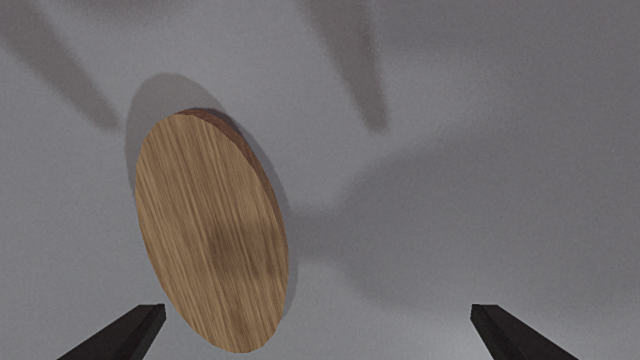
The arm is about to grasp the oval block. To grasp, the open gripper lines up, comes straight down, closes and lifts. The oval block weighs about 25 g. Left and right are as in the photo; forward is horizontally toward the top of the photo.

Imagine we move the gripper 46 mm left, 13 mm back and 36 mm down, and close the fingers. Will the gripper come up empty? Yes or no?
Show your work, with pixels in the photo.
Open fingertips: (80, 283) and (307, 283)
Their height above the table: 8 mm
Way in: clear.
The fingers overlap it by 4 mm from their tips.
Width at the pads: 43 mm
Once gripped, the pads press on it about 10° from head-on.
Weight: about 25 g
Center of mass: (217, 237), 18 mm horizontally from the middle of where it's gripped
The pads can hold that.
Answer: No

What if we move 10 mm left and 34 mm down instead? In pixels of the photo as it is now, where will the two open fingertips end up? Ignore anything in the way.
(172, 254) and (408, 254)

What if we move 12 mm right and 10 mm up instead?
(198, 334) and (531, 335)

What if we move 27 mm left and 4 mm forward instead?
(64, 296) and (372, 297)
